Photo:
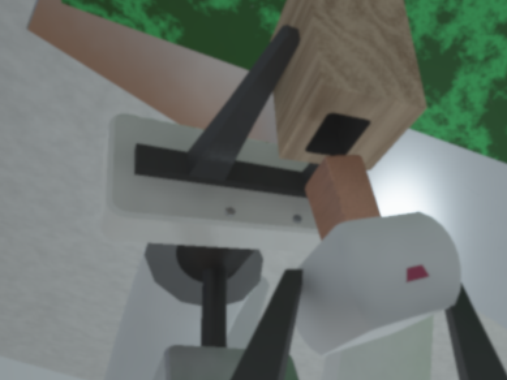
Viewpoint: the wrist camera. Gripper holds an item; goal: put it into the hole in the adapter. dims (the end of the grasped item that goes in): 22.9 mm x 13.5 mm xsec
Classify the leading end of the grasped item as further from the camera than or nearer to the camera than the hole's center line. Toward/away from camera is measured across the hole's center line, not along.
nearer
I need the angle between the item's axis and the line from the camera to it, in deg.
66°
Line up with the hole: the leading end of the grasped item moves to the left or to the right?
right
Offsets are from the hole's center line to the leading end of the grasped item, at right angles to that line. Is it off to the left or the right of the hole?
left
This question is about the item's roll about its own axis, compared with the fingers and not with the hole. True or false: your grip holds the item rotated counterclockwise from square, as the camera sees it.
False
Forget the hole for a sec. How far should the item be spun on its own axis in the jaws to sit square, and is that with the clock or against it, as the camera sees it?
23 degrees against the clock
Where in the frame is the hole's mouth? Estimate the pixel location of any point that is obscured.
(337, 136)
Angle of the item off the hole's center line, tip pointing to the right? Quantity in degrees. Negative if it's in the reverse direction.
-10
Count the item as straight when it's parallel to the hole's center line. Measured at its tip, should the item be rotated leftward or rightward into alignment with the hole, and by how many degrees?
Rightward, 10°
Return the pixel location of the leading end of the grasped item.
(331, 171)
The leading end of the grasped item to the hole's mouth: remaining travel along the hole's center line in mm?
15.1 mm
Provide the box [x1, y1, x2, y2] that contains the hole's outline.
[302, 111, 373, 158]
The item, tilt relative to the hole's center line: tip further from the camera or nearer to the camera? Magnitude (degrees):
nearer, 5°
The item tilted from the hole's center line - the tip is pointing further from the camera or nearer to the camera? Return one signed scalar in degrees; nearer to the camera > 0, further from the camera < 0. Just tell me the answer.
+5
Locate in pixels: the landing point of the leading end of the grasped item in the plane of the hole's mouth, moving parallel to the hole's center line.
(326, 134)
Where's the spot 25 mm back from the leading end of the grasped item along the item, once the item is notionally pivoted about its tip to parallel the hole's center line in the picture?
(340, 237)
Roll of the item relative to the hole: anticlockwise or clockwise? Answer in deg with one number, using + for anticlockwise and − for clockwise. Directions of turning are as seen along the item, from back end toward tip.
+2
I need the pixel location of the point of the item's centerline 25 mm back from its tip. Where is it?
(353, 236)
